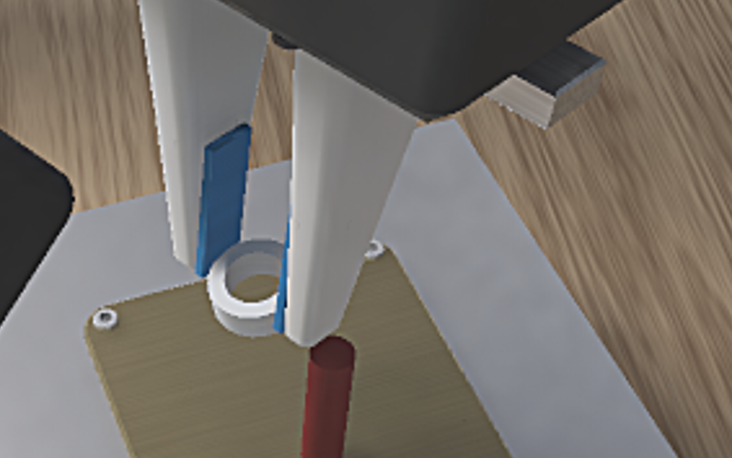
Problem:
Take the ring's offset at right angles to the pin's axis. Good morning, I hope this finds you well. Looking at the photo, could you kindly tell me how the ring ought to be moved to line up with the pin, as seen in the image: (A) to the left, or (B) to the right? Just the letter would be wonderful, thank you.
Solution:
B
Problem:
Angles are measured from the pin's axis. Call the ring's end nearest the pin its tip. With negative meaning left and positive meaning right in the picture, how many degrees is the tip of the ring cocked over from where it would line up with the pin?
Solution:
9°
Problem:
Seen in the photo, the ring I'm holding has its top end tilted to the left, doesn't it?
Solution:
Yes
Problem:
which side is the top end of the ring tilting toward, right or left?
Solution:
left
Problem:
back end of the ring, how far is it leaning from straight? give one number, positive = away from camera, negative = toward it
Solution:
-7°
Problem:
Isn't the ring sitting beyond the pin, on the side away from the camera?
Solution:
Yes
